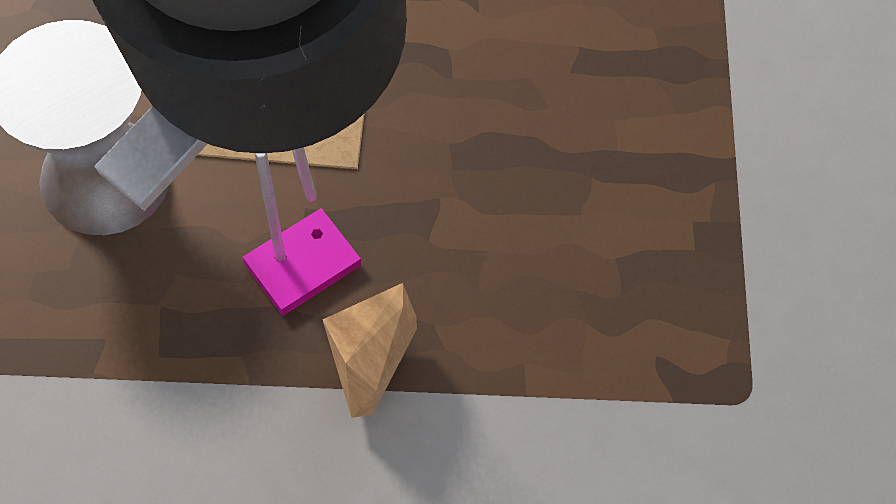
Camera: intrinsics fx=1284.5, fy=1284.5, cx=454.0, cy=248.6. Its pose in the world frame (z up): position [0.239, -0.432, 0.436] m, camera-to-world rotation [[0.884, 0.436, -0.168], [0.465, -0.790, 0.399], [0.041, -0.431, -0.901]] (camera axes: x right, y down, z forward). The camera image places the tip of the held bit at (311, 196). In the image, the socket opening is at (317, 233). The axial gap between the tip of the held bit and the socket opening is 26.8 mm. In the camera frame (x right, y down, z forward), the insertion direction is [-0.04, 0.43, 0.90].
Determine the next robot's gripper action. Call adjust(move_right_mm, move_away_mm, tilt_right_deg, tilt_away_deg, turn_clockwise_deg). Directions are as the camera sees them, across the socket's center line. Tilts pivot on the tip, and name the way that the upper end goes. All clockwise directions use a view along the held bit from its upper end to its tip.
adjust(0.3, -1.5, 3, 9, 14)
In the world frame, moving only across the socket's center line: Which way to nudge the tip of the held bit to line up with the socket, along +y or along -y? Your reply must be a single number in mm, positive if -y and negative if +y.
+1.0
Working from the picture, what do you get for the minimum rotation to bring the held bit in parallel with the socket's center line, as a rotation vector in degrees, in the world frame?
[-9, -3, 0]
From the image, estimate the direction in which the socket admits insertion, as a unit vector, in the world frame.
[0.00, 0.00, -1.00]
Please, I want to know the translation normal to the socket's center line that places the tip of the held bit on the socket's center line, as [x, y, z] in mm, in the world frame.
[1.1, -1.0, 0.0]
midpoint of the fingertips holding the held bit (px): (295, 128)
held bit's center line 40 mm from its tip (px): (300, 157)
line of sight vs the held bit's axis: 19 degrees
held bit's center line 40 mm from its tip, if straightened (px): (304, 139)
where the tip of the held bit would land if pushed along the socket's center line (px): (315, 230)
